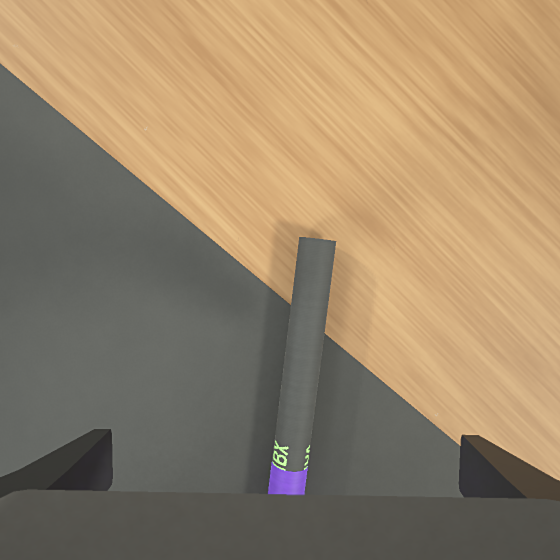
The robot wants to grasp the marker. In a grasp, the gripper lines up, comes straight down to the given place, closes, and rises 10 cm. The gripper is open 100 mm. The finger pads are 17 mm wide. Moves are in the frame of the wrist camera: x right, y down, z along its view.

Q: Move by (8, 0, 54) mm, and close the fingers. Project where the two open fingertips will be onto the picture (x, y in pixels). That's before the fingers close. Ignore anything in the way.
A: (181, 403) and (425, 406)

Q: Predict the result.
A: The fingers miss it, and close on air.
